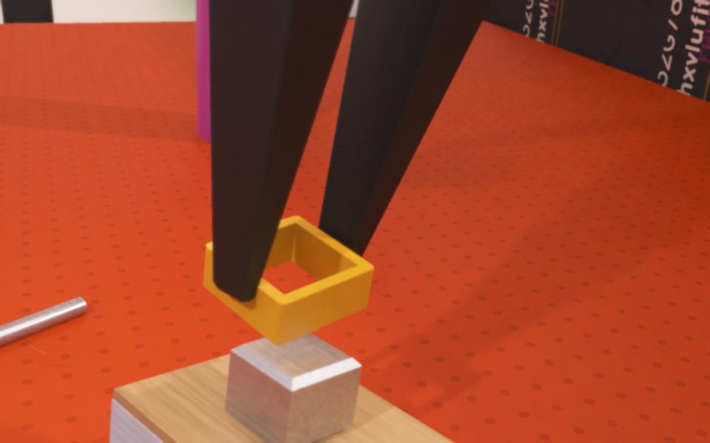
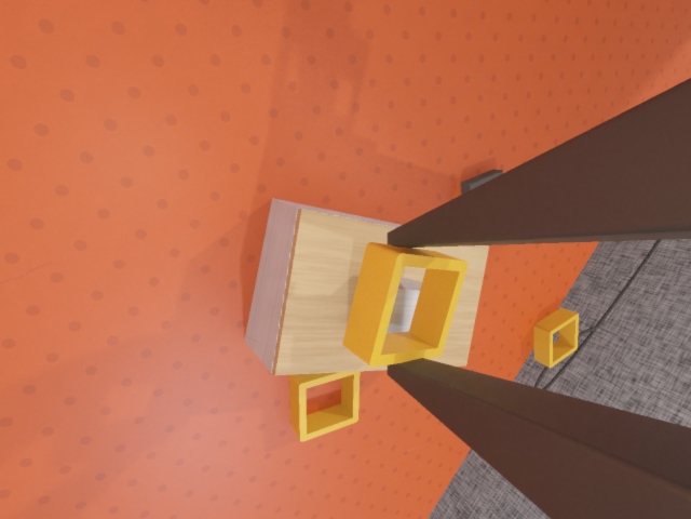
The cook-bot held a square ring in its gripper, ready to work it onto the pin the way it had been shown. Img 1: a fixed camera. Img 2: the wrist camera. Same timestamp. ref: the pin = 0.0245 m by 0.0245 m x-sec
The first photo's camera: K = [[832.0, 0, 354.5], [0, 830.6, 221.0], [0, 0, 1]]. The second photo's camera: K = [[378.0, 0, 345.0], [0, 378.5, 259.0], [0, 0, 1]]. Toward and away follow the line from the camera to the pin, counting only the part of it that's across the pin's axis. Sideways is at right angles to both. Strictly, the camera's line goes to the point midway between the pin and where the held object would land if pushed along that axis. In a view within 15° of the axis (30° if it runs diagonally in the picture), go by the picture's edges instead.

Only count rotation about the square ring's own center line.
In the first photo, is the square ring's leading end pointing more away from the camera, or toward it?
Away
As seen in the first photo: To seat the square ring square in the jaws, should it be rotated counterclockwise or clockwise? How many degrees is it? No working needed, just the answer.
Counterclockwise, 4 degrees
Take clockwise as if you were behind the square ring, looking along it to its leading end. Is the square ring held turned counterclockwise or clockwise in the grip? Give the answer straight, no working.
Clockwise
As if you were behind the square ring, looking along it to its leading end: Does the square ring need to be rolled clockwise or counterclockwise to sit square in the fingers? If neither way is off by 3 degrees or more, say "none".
Counterclockwise
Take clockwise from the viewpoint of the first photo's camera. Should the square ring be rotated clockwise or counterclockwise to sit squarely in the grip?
Counterclockwise
